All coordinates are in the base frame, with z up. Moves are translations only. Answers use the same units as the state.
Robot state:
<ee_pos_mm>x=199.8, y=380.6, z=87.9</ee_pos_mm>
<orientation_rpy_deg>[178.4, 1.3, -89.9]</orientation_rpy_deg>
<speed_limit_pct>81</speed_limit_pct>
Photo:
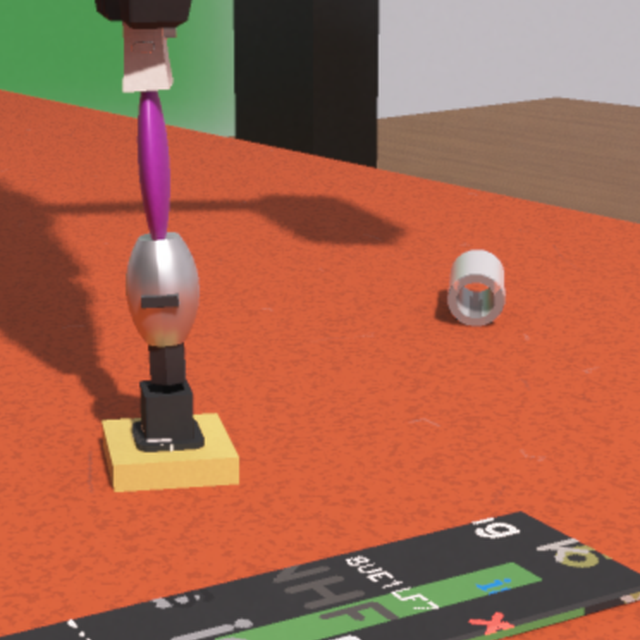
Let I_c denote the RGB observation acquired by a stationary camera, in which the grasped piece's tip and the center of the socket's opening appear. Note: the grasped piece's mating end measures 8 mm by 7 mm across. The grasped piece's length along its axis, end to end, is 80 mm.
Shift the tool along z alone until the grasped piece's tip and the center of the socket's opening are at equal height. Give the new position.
x=199.8, y=380.6, z=86.7
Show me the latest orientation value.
[178.4, 1.3, -89.9]
